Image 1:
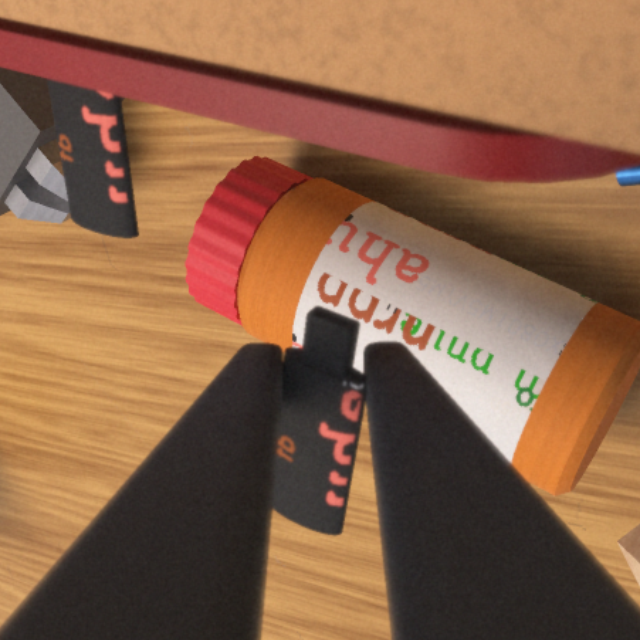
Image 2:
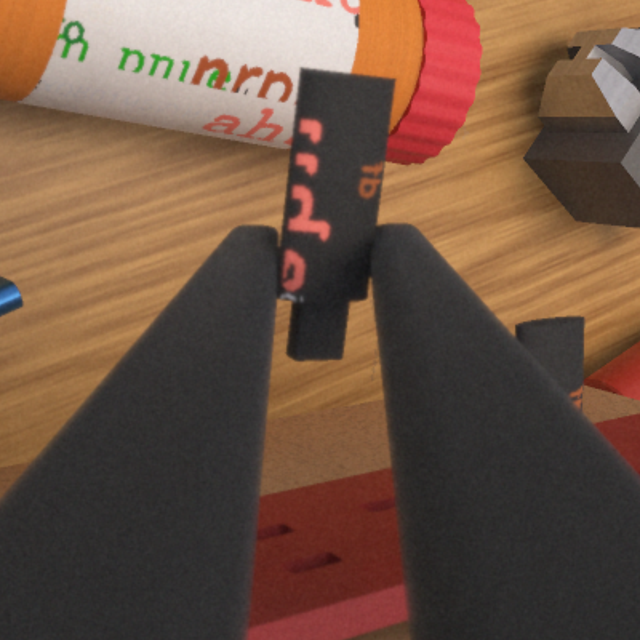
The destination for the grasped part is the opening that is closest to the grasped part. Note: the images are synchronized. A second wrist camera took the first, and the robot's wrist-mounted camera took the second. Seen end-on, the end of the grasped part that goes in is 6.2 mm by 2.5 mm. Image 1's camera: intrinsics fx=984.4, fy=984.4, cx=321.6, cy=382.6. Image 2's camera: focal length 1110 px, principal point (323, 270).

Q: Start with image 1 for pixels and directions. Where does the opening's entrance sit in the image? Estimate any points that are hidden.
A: (338, 101)
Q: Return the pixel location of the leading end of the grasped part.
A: (333, 317)
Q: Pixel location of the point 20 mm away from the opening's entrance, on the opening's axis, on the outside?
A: (338, 267)
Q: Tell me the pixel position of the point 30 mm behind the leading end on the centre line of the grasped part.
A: (305, 507)
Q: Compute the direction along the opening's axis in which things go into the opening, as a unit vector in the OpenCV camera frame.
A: [-0.01, -0.80, -0.59]
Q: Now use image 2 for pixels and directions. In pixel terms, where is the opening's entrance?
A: (311, 562)
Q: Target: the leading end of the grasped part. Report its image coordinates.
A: (314, 357)
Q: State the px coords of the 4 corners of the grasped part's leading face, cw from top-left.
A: (284, 355), (332, 353), (343, 360), (295, 361)
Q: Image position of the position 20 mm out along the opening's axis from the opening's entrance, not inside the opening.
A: (309, 396)
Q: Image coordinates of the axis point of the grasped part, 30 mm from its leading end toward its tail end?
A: (347, 86)
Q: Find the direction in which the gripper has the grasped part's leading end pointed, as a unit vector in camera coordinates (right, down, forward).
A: [-0.12, 0.98, 0.18]
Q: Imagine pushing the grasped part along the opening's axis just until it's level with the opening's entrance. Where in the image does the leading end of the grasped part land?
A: (316, 572)
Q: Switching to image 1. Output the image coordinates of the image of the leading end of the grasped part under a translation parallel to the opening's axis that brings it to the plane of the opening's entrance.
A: (333, 111)
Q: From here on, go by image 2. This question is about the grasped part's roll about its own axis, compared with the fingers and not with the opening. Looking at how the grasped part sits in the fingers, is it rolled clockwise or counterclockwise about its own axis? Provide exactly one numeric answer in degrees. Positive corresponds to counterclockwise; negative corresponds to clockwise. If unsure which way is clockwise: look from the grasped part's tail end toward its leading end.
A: 30
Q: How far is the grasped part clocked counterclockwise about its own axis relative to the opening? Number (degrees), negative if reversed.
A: -2
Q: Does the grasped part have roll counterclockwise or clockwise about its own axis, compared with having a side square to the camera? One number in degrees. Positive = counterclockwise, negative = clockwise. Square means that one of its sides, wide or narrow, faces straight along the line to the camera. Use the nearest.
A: 31
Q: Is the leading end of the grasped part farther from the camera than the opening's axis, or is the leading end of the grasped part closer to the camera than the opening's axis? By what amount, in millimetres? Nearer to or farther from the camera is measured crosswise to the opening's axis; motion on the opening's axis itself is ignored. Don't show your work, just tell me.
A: closer, 2.8 mm
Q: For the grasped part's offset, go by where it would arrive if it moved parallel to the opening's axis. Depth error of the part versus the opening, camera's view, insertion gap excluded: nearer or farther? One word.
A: nearer
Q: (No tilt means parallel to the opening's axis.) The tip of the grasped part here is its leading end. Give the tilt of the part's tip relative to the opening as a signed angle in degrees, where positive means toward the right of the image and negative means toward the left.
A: -7°
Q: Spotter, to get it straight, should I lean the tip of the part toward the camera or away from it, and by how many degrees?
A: Toward the camera, 2°
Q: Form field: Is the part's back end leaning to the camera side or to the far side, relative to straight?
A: The back end leans 2° to the camera side.
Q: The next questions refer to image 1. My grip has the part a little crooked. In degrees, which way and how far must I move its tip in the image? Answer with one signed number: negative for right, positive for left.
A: 7°
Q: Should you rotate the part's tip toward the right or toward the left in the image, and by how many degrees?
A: Toward the left, 7°
